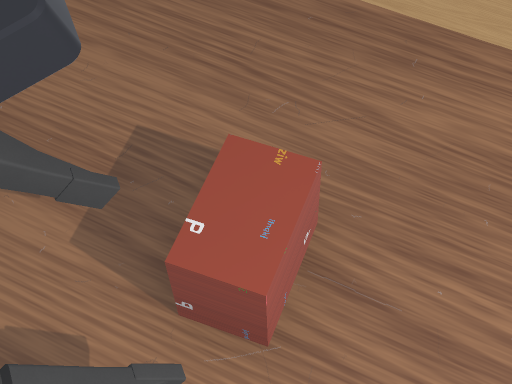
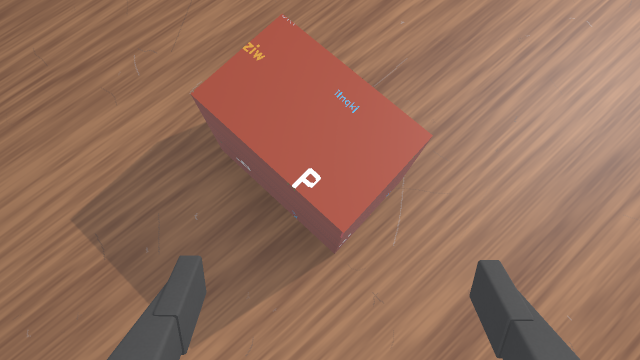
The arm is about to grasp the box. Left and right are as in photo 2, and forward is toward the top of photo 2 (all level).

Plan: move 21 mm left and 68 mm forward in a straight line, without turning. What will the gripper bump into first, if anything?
The box
